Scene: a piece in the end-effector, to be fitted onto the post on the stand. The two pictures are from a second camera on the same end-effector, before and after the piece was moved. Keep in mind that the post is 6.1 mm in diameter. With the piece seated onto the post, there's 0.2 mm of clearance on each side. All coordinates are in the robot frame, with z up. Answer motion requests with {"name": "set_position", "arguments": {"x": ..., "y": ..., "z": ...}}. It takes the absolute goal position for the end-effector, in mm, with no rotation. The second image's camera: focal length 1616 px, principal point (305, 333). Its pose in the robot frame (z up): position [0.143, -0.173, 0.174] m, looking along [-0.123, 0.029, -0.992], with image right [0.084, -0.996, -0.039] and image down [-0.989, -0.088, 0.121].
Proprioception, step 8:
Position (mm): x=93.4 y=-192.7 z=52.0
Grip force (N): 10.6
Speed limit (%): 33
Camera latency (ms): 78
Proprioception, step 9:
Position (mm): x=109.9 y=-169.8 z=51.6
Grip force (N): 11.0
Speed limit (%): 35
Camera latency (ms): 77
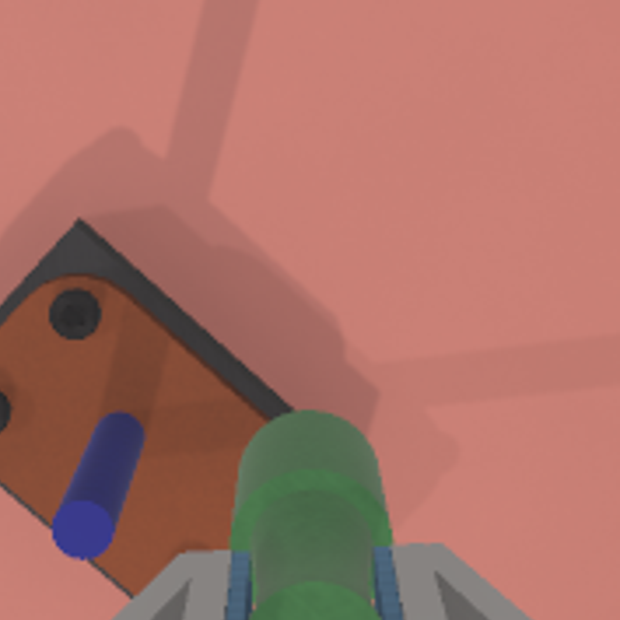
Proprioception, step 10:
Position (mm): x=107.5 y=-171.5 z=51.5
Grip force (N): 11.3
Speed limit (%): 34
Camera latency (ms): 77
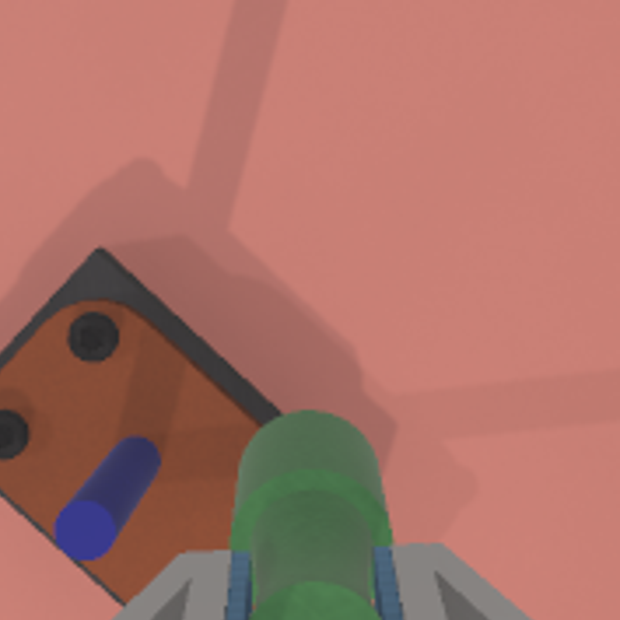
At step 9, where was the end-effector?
x=109.9 y=-169.8 z=51.6
